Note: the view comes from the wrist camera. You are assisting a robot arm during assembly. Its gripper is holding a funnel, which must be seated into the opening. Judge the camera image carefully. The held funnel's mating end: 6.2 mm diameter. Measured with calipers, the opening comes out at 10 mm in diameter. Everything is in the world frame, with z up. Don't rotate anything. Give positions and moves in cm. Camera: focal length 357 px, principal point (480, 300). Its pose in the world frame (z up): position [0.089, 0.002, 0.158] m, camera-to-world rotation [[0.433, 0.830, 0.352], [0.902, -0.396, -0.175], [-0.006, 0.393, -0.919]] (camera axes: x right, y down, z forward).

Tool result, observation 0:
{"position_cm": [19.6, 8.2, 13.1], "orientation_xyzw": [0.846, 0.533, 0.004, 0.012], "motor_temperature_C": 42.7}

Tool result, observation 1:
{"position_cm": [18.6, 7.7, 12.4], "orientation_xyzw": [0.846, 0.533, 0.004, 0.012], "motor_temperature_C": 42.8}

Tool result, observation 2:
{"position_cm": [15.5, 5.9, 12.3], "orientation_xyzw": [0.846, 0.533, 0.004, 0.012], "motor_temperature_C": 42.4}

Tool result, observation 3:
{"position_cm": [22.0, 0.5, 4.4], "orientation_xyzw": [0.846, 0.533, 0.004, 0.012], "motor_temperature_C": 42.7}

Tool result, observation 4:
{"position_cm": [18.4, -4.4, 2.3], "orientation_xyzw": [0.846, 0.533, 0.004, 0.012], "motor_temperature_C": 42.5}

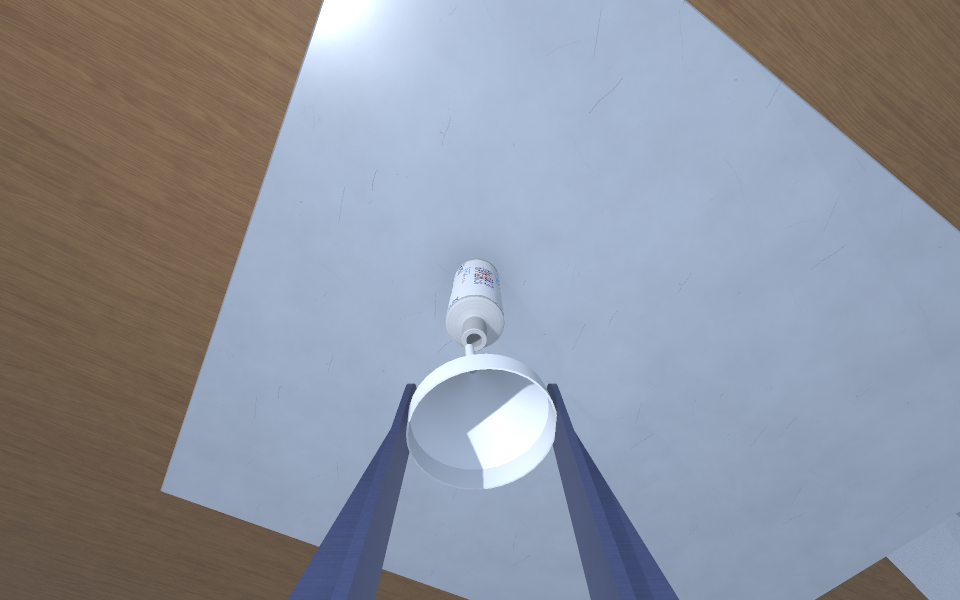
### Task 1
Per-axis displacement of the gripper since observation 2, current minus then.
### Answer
[2.9, -10.3, -10.0]
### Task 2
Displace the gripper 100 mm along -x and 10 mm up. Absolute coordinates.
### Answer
[8.4, -4.4, 3.3]
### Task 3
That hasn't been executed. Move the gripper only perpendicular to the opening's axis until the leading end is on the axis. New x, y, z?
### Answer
[18.9, -4.4, 2.3]
